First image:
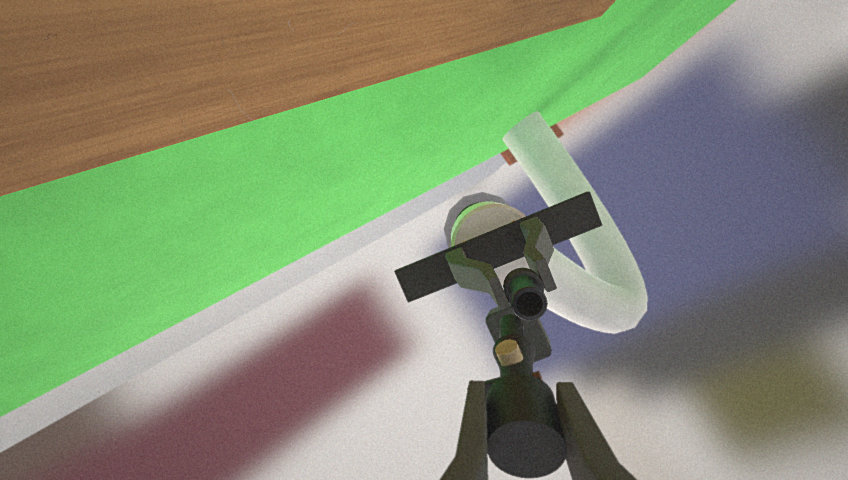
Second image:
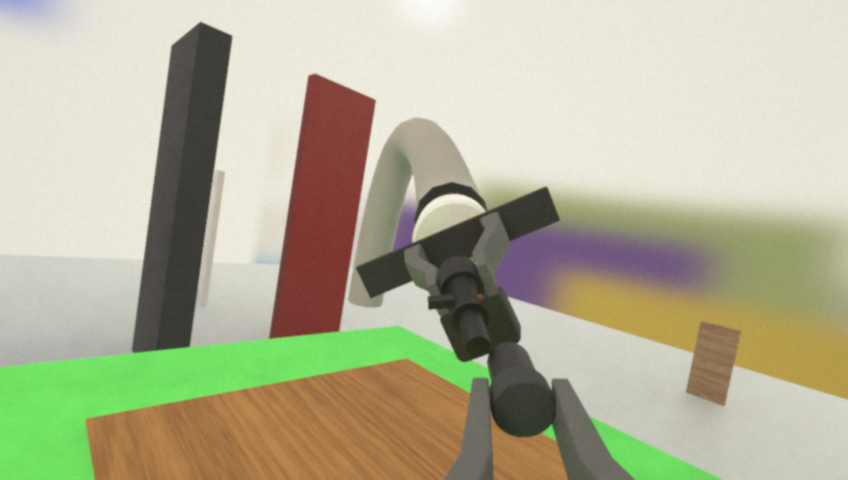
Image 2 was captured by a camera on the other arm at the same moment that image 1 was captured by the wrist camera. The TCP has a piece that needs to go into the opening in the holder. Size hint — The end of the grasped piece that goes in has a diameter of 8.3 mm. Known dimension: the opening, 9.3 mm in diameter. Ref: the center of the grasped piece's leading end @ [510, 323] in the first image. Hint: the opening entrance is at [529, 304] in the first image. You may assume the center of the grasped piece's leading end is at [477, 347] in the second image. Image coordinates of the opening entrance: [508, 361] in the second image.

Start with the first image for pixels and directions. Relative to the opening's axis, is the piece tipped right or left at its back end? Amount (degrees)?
left, 4°

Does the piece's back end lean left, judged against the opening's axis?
yes

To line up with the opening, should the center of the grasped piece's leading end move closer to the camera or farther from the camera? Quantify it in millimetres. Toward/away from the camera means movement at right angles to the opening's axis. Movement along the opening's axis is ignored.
closer, 3.6 mm

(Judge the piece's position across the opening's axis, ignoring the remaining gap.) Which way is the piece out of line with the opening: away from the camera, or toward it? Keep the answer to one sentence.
It is out of line away from the camera.

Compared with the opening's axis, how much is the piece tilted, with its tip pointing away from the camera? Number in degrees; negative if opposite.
-11

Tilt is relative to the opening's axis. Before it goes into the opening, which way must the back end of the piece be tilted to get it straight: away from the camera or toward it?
The back end must be tilted 11° toward the camera.
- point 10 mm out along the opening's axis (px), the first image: [533, 313]
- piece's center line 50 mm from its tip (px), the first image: [525, 444]
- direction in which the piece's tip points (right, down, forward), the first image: [0.13, -0.36, 0.92]
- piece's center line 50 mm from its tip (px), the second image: [458, 276]
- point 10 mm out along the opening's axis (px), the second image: [503, 346]
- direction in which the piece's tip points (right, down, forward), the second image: [0.04, 0.36, -0.93]
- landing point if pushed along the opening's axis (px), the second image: [479, 353]
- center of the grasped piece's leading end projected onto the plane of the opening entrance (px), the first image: [509, 319]

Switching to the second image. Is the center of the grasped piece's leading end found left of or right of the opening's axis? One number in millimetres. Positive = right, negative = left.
-7.9

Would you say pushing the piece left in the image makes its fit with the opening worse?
Yes
